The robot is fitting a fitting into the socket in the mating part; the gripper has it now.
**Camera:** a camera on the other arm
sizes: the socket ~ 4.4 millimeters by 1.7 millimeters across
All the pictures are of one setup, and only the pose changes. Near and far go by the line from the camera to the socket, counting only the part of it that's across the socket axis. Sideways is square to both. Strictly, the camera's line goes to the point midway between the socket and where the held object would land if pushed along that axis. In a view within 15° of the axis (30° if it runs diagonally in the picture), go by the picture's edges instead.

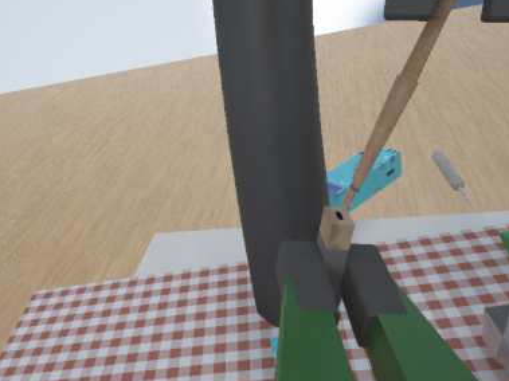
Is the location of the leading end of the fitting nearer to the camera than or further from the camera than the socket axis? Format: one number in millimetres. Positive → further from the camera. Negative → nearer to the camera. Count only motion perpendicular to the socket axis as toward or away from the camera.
-2.2
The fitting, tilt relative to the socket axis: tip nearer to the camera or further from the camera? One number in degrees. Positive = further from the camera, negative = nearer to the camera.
-16.9
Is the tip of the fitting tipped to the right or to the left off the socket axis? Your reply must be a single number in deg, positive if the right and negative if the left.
-12.4
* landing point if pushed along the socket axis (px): (341, 220)
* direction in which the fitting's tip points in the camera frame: [-0.35, 0.90, 0.25]

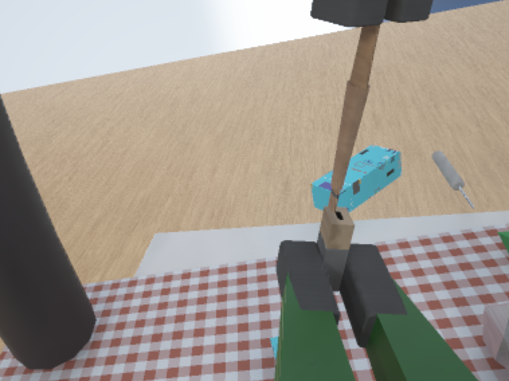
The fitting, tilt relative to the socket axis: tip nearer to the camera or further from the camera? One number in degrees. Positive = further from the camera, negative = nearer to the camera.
0.0
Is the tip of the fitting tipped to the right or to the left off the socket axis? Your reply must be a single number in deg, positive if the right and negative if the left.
0.0
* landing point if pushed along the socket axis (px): (330, 214)
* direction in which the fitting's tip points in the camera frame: [-0.05, 0.89, 0.45]

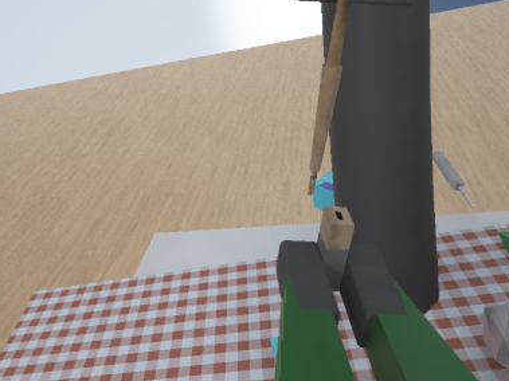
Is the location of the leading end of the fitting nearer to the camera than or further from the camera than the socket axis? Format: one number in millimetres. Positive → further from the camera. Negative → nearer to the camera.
1.9
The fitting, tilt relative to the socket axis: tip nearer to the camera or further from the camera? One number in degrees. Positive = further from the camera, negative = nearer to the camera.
-6.3
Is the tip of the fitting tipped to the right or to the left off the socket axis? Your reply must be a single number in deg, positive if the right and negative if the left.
1.1
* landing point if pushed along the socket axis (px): (308, 205)
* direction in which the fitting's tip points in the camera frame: [-0.07, 0.93, 0.35]

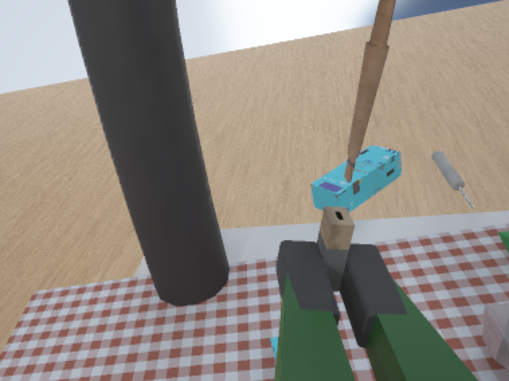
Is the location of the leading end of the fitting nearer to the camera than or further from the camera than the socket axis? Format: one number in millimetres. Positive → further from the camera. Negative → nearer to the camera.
0.0
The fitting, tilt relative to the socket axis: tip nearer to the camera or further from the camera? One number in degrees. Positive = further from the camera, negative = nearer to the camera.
0.0
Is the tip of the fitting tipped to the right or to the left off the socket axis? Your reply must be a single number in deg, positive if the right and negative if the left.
0.0
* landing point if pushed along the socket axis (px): (339, 215)
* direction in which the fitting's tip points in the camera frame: [-0.05, 0.89, 0.45]

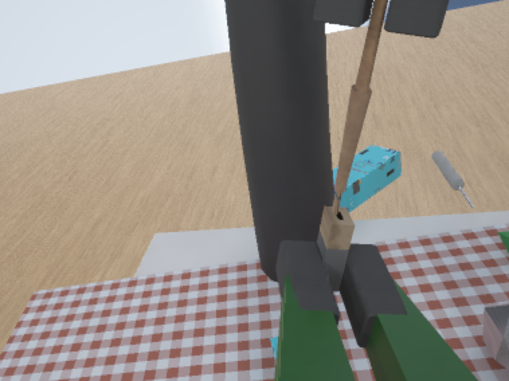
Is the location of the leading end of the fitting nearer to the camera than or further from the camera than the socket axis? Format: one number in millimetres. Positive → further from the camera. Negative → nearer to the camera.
1.6
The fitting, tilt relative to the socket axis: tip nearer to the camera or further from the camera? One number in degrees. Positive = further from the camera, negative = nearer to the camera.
0.0
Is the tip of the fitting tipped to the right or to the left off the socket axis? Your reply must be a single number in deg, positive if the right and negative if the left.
0.0
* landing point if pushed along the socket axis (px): (334, 211)
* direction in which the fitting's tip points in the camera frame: [-0.05, 0.89, 0.45]

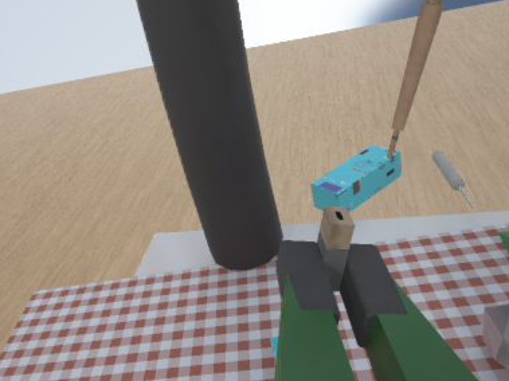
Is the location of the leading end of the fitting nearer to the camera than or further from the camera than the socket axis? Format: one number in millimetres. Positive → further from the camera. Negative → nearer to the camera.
-3.1
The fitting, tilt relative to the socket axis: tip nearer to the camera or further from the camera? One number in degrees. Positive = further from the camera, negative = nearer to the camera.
-13.2
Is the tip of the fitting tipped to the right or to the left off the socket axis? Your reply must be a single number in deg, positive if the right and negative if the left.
-1.4
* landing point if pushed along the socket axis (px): (370, 229)
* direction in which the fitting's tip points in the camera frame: [-0.16, 0.95, 0.26]

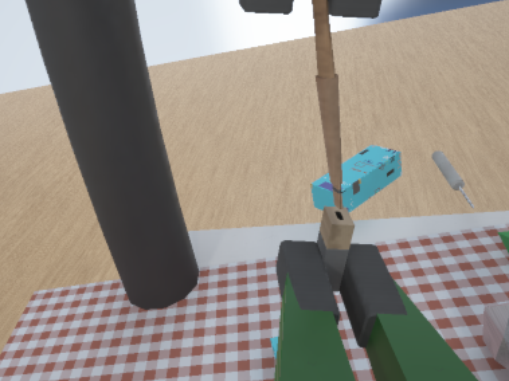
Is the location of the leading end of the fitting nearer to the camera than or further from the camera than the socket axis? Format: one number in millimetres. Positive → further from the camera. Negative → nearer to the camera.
-2.3
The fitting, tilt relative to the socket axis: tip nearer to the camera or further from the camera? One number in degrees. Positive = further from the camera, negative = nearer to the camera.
-1.5
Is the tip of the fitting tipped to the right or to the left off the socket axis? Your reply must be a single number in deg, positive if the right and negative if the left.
15.0
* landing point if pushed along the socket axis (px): (335, 219)
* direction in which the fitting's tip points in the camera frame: [0.19, 0.92, 0.33]

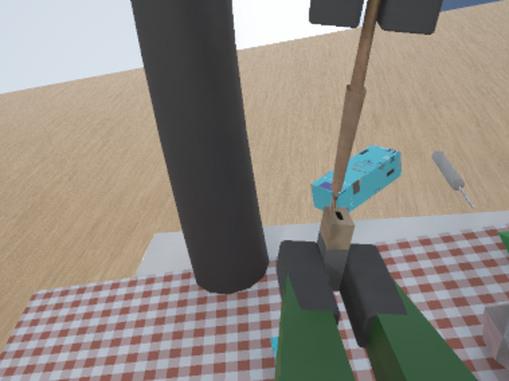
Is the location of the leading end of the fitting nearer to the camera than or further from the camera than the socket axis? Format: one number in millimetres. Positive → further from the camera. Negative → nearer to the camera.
0.9
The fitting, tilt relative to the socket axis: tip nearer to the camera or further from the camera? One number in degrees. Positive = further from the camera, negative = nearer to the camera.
1.0
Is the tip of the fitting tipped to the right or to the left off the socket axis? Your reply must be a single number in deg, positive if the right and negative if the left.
0.7
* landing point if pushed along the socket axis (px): (331, 211)
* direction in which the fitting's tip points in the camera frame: [-0.03, 0.89, 0.46]
